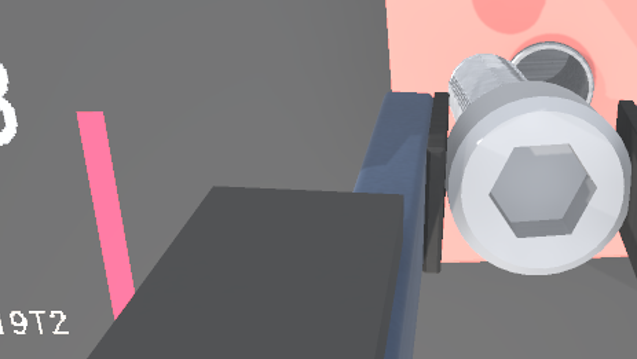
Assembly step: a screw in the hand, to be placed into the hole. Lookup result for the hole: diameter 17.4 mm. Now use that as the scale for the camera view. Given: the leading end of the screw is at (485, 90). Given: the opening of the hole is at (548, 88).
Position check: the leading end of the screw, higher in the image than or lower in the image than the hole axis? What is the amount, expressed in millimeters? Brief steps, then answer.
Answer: Leading end at (485, 90), hole at (548, 88)
Gap along the axis ≈ 11.7 mm
Pushed straight in, it lands at (484, 76)
Its miss has a component of 11.0 px up in the image
Scale that way ≈ 4.52 px/mm
Offset = 11.0 / 4.52 = 2.4 mm
Answer: 2.4 mm higher

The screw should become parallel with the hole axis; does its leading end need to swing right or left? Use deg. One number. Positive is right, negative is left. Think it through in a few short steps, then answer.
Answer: Leading end at (485, 90)
50 mm back along its center line: (520, 151)
If it were straight, that would be at (490, 172)
The difference has a component of 29.1 px right
At about 6.55 px/mm, that's 29.1 / 6.55 = 4.4 mm
Its tail end leans asin(4.4 / 50) = 5° that way, so its leading end points left
Answer: 5

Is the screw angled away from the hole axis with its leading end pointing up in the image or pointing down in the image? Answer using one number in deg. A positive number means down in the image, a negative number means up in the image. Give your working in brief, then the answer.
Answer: Leading end at (485, 90)
50 mm back along its center line: (520, 151)
If it were straight, that would be at (490, 172)
The difference has a component of 20.6 px up in the image
At about 6.19 px/mm, that's 20.6 / 6.19 = 3.3 mm
Its tail end leans asin(3.3 / 50) = 4° that way, so its leading end points down in the image
Answer: 4
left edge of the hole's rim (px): (508, 88)
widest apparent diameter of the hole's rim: 81 px
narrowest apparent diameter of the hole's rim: 77 px
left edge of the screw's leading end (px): (449, 90)
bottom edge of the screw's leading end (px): (485, 125)
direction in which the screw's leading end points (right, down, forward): [-0.06, -0.23, 0.97]
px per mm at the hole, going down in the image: 4.5
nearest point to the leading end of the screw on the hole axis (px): (553, 102)
